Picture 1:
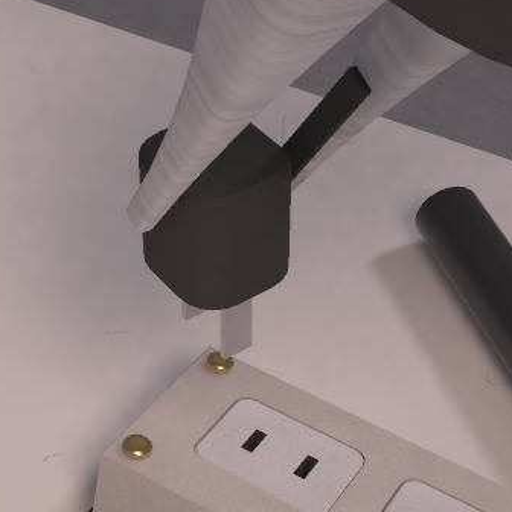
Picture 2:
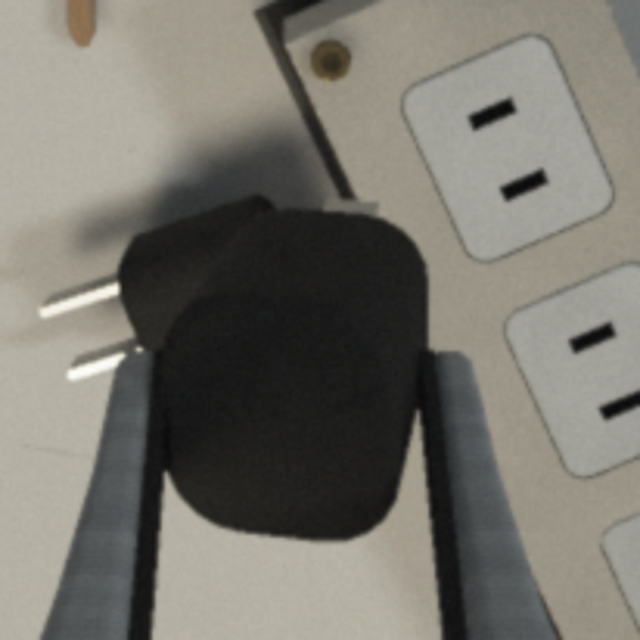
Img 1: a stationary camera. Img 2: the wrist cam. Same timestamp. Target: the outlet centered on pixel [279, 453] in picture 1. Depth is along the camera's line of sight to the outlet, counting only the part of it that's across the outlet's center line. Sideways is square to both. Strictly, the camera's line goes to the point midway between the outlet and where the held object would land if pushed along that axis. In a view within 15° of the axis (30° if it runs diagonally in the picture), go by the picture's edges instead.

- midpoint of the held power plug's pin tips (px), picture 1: [216, 332]
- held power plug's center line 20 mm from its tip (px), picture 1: [215, 256]
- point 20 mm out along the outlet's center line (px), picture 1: [296, 383]
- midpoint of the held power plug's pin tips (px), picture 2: [353, 254]
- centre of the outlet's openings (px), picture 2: [508, 149]
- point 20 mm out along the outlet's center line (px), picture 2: [532, 187]
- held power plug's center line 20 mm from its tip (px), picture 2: [324, 318]
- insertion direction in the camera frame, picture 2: [0.00, -0.15, 0.99]
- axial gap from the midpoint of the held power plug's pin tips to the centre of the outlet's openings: 0.043 m
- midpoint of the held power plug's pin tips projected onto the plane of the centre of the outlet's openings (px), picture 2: [337, 159]
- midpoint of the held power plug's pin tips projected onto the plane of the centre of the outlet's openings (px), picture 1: [184, 496]

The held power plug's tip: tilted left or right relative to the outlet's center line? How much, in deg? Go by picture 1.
8 degrees right

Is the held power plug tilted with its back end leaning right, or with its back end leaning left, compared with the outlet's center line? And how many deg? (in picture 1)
8 degrees left

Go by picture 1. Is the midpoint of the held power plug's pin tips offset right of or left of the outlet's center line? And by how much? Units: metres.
0.018 m left

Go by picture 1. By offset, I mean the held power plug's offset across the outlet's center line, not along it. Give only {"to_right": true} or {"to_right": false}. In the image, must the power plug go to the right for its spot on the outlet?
{"to_right": true}

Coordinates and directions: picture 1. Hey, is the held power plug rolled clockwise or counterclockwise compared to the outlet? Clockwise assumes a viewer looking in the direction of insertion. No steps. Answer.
clockwise

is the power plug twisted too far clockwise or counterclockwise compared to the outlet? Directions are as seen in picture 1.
clockwise

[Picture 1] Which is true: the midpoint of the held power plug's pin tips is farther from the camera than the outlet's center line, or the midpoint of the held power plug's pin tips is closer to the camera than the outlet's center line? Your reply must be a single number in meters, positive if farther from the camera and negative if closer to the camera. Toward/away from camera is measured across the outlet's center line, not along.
-0.020

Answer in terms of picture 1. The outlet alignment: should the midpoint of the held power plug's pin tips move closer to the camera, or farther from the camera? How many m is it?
0.020 m farther

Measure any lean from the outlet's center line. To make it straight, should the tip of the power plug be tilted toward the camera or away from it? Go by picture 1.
The tip should be tilted 9° toward the camera.

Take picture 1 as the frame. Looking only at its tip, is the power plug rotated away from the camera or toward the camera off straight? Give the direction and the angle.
Away from the camera, 9°
